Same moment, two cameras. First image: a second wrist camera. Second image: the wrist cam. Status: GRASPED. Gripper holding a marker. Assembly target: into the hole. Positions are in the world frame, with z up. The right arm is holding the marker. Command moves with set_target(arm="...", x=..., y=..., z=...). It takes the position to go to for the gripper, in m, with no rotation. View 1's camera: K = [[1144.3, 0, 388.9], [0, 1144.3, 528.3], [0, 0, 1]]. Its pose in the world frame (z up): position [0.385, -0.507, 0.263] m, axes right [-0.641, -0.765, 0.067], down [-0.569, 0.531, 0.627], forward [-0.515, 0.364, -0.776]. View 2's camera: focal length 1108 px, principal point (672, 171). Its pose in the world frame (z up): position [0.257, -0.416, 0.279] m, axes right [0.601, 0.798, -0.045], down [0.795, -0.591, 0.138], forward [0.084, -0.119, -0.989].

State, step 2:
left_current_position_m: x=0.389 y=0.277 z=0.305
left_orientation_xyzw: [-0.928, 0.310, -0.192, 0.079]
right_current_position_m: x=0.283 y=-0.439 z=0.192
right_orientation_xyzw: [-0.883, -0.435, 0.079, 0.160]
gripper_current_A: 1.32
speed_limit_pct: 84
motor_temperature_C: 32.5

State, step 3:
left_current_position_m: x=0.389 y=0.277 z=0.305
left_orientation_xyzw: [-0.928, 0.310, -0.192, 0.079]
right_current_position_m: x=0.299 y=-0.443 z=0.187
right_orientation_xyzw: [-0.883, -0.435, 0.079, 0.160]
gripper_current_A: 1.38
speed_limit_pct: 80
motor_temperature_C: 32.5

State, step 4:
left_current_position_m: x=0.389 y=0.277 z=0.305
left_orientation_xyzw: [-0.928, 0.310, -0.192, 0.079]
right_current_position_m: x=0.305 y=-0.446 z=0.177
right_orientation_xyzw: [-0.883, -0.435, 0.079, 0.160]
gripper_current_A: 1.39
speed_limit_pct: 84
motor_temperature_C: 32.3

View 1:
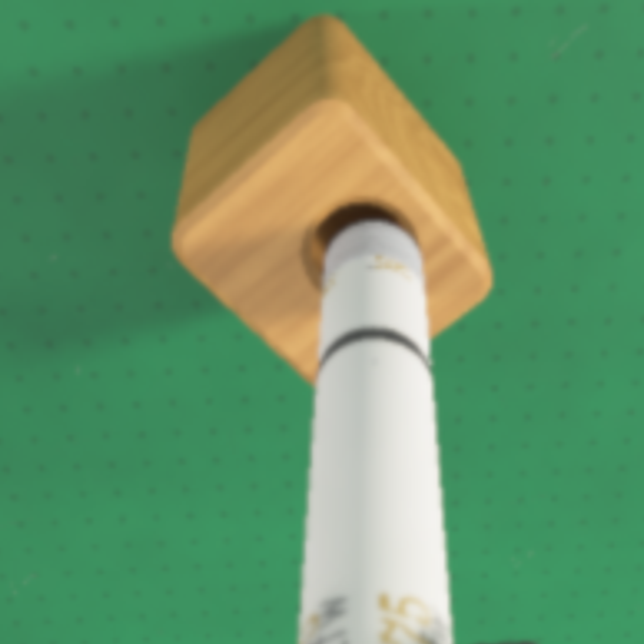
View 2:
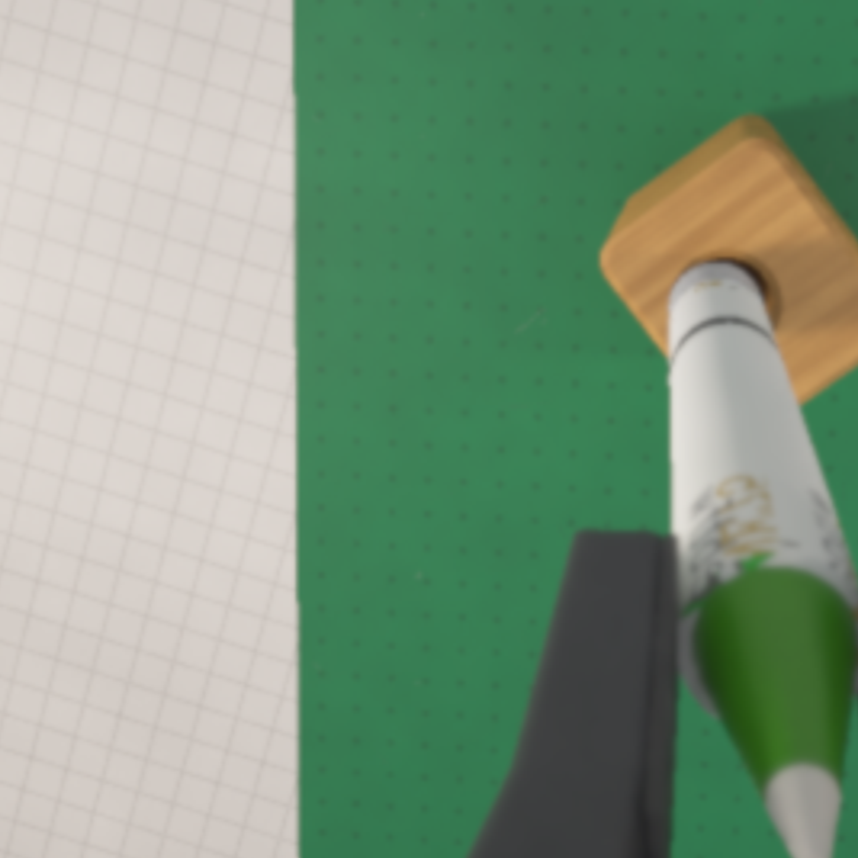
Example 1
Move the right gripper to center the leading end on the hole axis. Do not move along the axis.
set_target(arm="right", x=0.307, y=-0.445, z=0.177)
